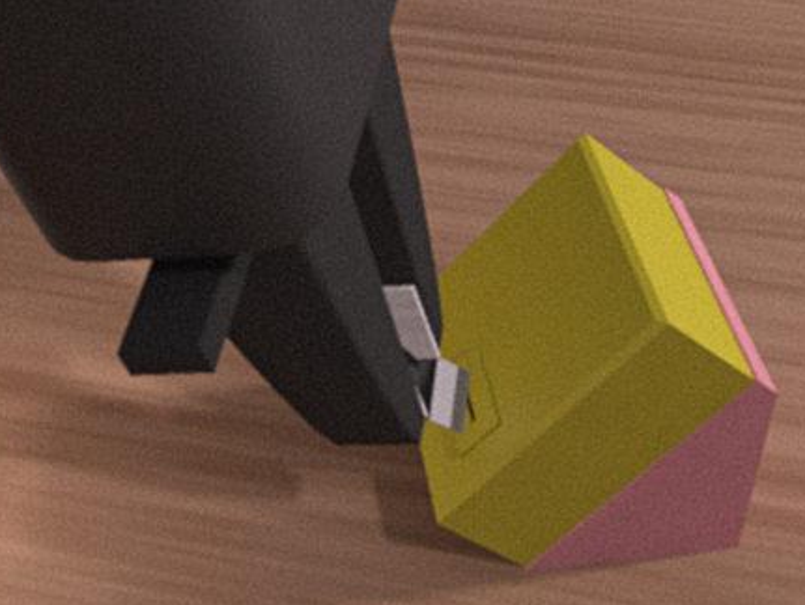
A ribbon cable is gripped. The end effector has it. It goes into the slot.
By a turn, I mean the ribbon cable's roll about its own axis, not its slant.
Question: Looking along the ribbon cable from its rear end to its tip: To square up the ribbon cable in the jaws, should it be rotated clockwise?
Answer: No
